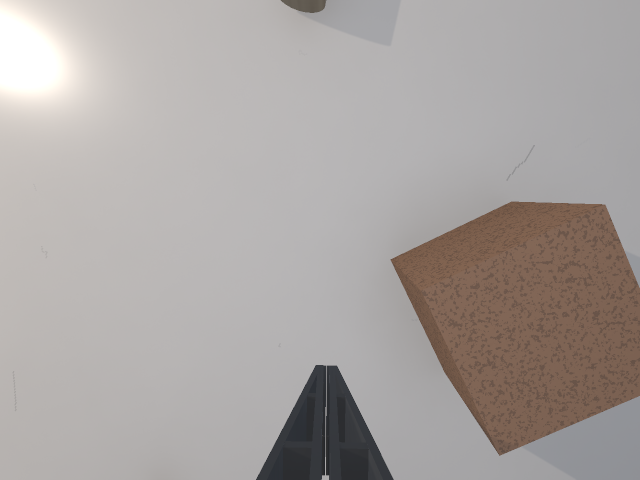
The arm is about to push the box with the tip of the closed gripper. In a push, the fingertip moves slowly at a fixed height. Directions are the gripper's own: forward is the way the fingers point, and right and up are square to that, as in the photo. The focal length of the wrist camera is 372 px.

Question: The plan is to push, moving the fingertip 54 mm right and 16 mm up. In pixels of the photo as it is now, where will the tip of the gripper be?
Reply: (473, 340)

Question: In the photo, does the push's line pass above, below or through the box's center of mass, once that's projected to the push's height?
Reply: Through it

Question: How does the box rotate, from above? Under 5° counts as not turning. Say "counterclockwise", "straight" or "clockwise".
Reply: straight
